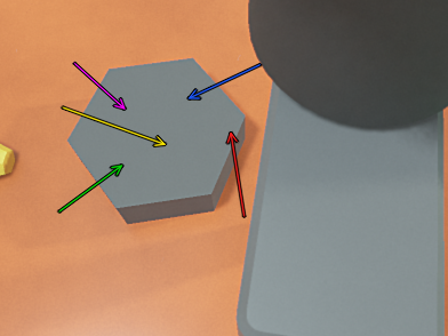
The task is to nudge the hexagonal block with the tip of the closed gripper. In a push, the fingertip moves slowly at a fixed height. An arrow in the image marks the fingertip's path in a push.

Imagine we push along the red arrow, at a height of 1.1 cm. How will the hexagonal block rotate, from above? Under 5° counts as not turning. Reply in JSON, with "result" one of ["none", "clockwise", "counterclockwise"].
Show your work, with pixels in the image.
The push goes from (244, 216) to (230, 133).
In the image, it goes mostly up.
The center of mass is at (160, 139).
The push's line passes right of the center of mass.
Pushing up, right of the center of mass, turns it counterclockwise.
Answer: {"result": "counterclockwise"}
